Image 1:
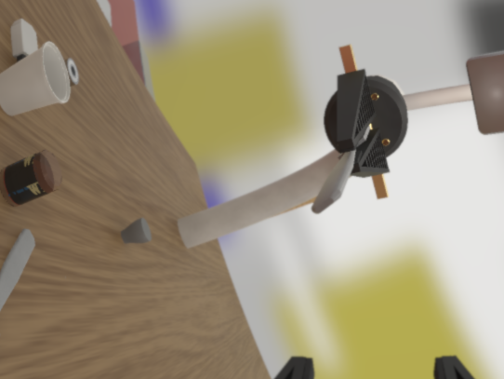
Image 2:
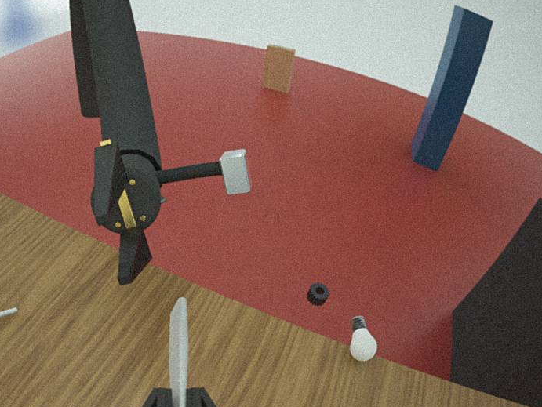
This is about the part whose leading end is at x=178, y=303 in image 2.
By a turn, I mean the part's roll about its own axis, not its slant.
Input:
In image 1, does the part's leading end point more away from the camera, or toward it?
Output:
toward
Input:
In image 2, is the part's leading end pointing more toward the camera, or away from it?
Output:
away
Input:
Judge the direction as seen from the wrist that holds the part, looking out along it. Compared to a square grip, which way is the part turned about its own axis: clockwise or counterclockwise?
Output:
clockwise
